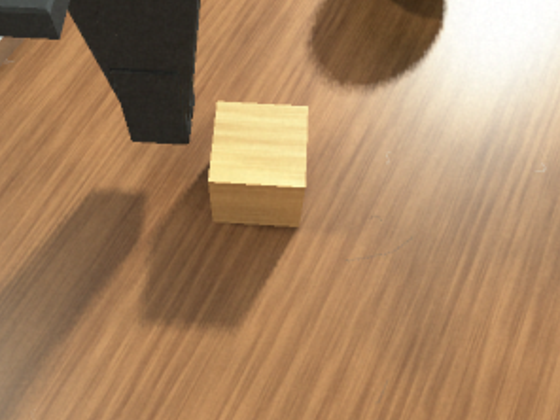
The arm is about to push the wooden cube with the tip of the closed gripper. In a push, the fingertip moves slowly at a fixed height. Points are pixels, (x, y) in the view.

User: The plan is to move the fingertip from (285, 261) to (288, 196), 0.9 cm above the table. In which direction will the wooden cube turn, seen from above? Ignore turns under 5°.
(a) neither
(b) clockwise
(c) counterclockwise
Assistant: c
